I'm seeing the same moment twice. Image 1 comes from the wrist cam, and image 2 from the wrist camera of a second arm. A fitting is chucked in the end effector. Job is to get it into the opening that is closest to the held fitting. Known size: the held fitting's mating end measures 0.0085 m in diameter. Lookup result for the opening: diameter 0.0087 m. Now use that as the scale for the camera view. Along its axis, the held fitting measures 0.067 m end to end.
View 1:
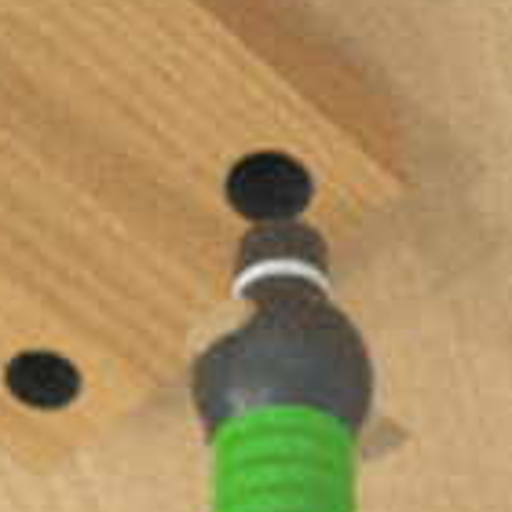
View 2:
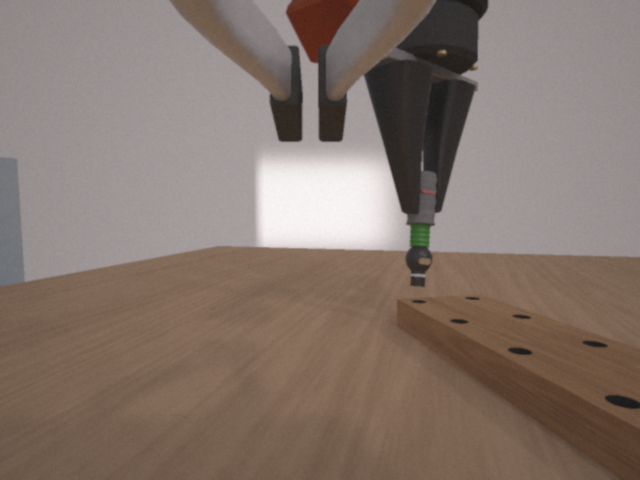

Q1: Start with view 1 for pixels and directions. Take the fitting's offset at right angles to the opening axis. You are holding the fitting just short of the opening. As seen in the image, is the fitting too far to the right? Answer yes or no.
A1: Yes

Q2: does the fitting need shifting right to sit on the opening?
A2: no

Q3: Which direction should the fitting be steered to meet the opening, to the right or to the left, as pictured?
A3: It should be steered to the left.

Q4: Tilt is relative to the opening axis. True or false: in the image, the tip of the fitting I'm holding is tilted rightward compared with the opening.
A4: False

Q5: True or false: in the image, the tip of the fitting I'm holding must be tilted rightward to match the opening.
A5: True

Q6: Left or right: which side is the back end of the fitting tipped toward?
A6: Right

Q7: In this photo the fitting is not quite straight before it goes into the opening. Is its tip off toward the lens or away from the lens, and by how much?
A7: Toward the lens, 11°

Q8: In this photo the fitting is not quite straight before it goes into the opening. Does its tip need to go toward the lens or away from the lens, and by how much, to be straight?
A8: Away from the lens, 11°

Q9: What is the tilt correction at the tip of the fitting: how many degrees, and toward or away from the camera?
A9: 11° away from the camera

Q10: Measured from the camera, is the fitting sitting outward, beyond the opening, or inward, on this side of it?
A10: Outward

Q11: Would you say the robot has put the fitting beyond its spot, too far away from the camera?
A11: Yes

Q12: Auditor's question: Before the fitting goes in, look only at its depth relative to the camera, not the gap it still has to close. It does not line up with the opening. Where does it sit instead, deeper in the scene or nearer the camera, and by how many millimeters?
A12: Deeper in the scene, 1.2 mm
